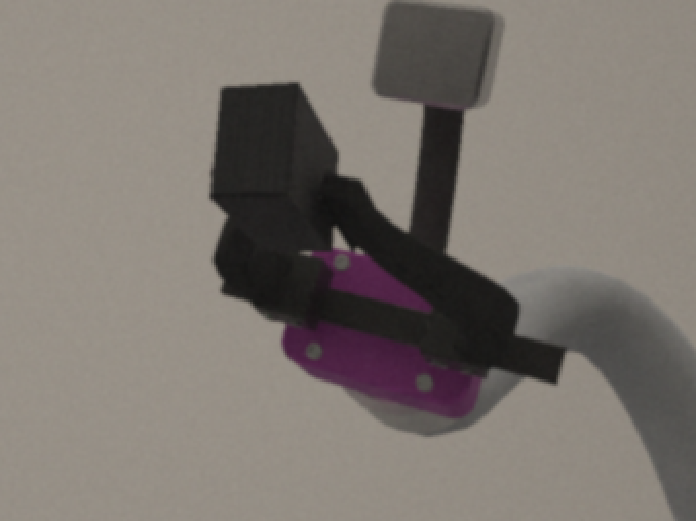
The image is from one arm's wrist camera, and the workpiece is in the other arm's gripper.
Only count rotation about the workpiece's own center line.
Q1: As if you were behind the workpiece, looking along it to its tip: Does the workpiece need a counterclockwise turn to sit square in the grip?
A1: Yes

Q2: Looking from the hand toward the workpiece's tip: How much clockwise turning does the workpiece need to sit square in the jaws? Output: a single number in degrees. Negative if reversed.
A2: -13

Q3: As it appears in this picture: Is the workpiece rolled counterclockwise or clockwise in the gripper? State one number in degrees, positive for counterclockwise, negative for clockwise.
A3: 13
